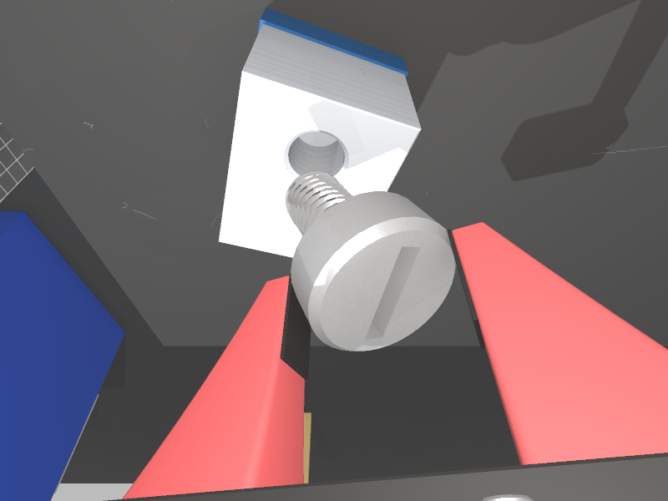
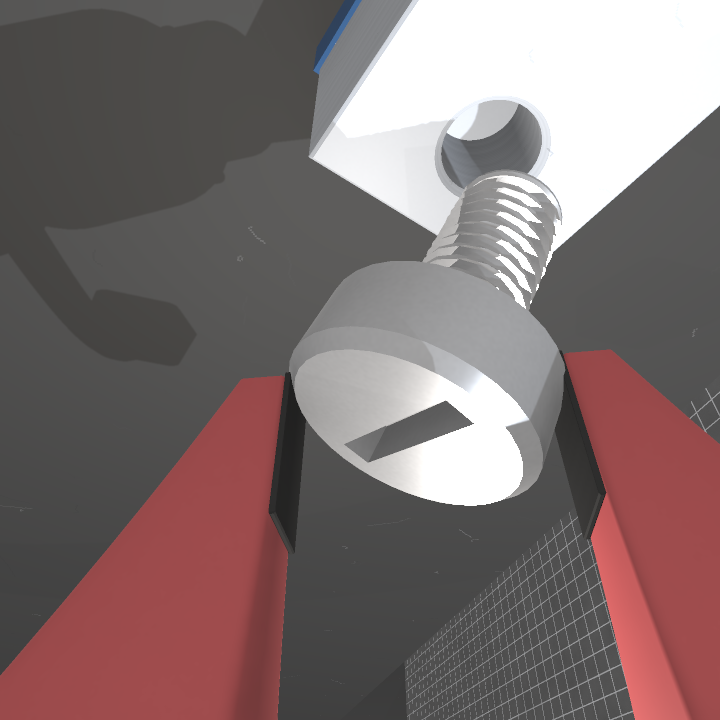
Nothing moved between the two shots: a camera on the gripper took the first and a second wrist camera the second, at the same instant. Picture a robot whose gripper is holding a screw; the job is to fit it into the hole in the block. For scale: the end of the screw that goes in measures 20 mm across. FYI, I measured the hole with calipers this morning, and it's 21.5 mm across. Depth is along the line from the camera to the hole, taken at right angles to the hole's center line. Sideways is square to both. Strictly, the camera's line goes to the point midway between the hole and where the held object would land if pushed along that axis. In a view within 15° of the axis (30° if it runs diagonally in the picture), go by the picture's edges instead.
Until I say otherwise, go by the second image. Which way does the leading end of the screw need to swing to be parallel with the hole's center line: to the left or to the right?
left
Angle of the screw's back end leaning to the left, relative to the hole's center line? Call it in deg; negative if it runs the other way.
24.9
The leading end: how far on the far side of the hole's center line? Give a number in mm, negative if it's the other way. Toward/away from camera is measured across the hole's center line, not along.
0.4
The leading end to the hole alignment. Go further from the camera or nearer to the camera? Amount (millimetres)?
nearer, 0.4 mm
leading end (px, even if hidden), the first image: [312, 197]
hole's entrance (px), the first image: [316, 159]
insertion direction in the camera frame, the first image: [0.01, -0.73, 0.68]
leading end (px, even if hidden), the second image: [510, 213]
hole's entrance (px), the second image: [492, 153]
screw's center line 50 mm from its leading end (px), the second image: [409, 418]
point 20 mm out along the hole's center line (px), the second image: [507, 205]
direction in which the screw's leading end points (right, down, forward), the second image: [0.43, -0.72, 0.55]
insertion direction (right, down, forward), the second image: [0.01, -0.73, 0.68]
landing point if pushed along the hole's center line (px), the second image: [493, 154]
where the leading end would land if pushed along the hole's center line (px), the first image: [315, 159]
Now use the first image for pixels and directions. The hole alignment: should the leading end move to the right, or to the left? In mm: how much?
right, 0.4 mm
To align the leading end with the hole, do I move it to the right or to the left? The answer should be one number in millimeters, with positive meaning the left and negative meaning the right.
-0.4
